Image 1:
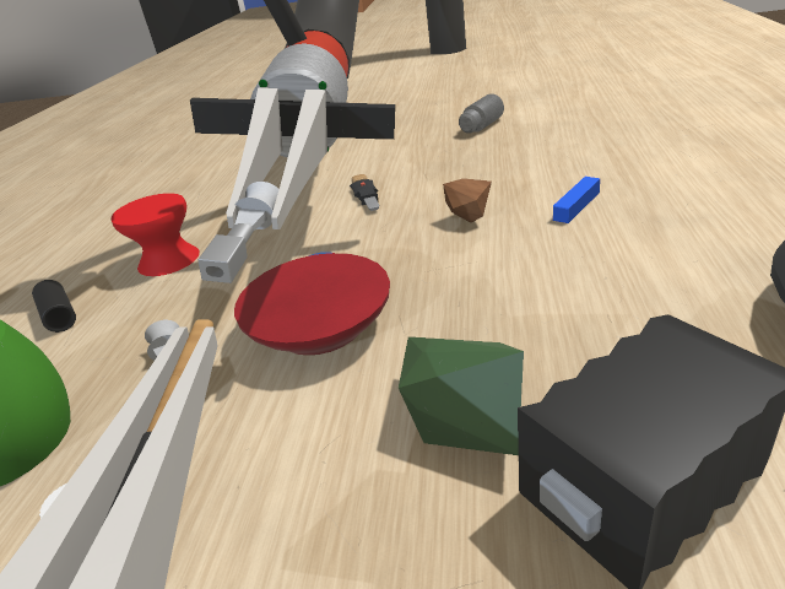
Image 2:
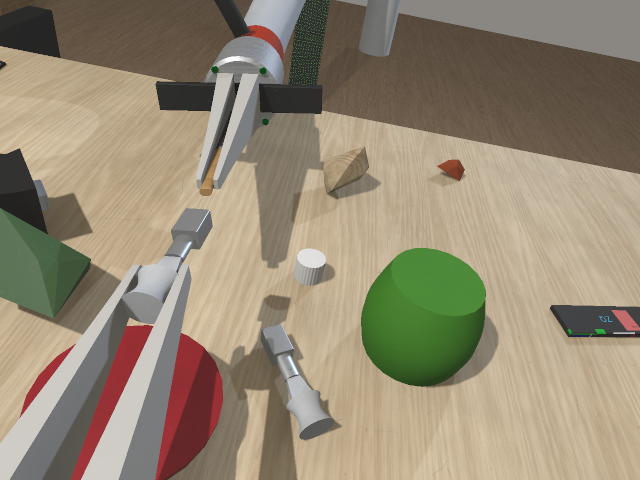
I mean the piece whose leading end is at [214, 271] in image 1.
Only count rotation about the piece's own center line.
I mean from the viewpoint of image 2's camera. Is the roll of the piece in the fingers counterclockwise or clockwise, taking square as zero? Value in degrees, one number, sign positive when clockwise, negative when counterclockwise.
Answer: 0.0
